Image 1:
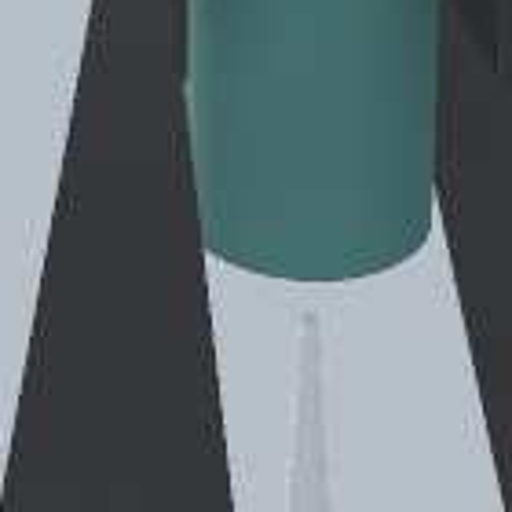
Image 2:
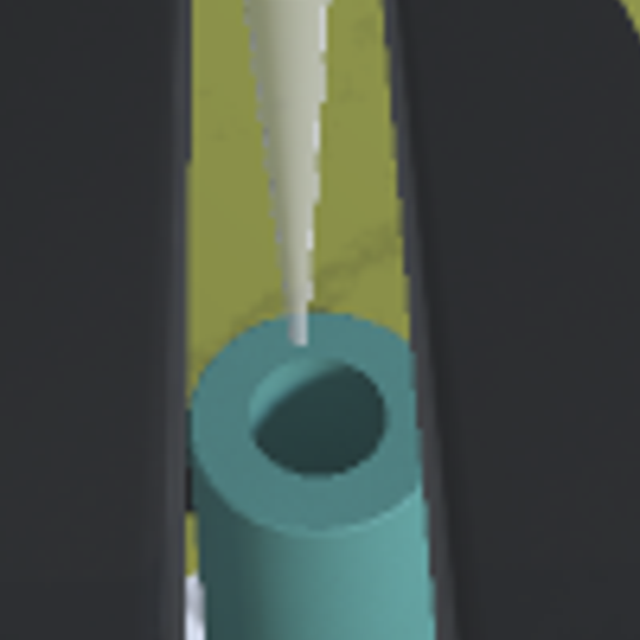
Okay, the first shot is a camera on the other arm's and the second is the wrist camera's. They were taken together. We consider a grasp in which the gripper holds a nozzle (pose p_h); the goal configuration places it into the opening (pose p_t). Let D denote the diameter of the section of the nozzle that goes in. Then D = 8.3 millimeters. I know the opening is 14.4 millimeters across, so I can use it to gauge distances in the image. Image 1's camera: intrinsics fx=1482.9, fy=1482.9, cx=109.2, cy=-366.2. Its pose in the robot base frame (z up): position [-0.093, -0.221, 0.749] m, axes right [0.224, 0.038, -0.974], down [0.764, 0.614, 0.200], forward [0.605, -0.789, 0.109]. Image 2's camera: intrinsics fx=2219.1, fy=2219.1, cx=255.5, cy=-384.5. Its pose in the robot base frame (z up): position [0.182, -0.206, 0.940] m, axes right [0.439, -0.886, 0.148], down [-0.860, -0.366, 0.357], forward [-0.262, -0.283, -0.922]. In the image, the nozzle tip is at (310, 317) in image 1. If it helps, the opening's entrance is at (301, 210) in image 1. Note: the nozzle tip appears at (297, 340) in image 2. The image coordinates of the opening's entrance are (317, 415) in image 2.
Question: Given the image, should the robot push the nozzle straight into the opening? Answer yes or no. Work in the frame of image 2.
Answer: Yes. It's lined up and straight, so push it straight in.
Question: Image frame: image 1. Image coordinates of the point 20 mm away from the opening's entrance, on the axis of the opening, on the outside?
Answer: (297, 382)
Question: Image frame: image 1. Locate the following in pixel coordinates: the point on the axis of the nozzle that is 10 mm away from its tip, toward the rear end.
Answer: (308, 403)
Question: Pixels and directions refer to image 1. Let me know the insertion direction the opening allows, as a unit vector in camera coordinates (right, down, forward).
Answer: [0.00, -0.99, -0.15]
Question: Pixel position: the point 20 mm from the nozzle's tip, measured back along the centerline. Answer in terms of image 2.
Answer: (293, 204)
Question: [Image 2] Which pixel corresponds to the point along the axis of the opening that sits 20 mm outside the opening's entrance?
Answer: (314, 288)
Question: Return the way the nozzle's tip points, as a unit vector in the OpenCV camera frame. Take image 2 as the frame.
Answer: [0.03, 0.83, 0.56]
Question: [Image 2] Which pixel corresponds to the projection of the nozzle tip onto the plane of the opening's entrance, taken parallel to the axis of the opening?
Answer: (300, 409)
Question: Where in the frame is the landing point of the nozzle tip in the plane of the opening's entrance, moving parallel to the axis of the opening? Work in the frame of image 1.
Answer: (312, 218)
